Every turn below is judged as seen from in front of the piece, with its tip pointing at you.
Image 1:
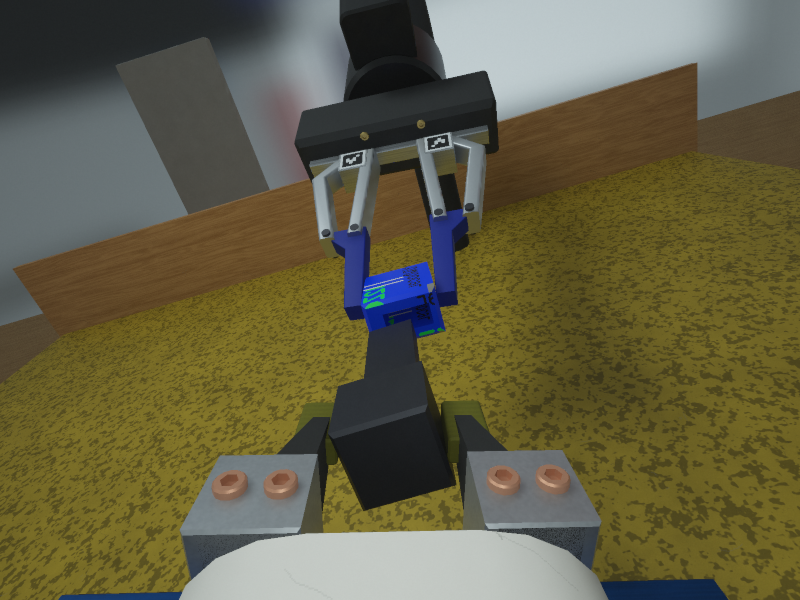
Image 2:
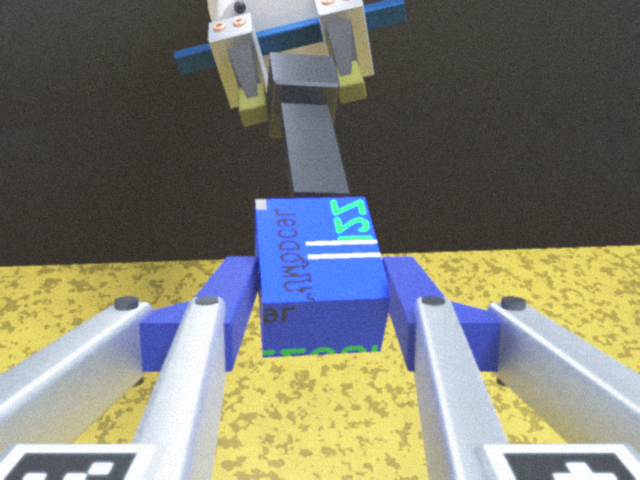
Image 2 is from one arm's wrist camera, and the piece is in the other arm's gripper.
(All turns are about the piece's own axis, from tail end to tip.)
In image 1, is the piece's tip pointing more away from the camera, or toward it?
away
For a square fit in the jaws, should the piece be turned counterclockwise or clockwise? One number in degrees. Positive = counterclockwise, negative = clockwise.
18
